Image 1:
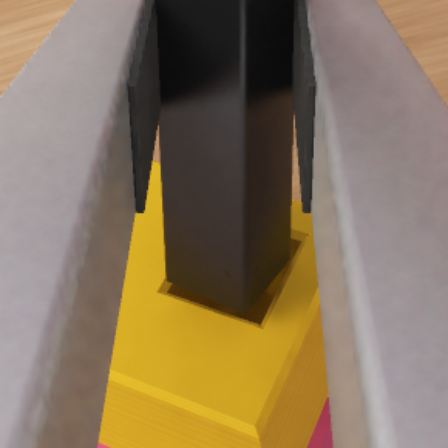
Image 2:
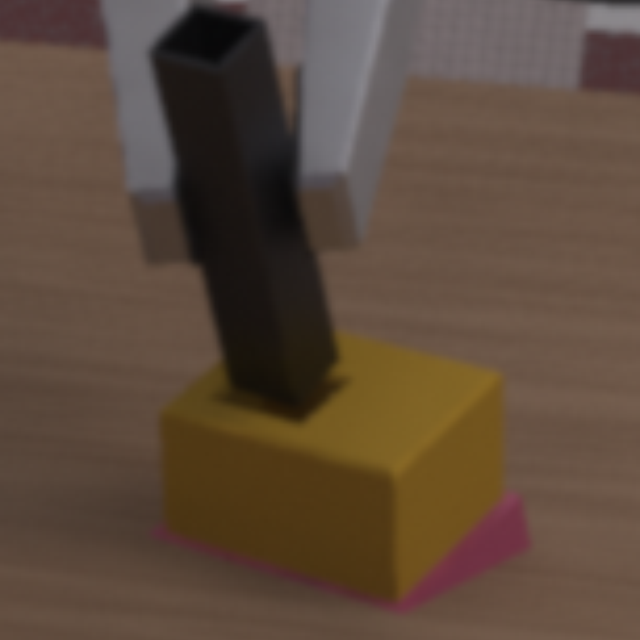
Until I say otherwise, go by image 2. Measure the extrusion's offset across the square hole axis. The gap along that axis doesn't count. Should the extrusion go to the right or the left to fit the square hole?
It should go to the left.

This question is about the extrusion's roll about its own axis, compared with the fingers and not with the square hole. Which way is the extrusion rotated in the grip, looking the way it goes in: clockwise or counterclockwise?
clockwise

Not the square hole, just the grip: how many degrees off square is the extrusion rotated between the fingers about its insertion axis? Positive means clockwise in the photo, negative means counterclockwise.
30°

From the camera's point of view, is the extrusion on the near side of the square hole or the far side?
The far side.

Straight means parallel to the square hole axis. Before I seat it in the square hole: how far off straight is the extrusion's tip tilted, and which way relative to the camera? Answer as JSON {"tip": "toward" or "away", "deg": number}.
{"tip": "away", "deg": 13}

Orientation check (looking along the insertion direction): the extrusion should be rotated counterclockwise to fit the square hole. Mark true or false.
True

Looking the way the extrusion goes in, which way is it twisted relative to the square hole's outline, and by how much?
Clockwise, 4°

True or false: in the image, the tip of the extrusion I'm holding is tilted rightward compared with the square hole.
True

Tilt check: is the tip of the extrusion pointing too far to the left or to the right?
right

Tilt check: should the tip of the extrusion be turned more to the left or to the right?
left
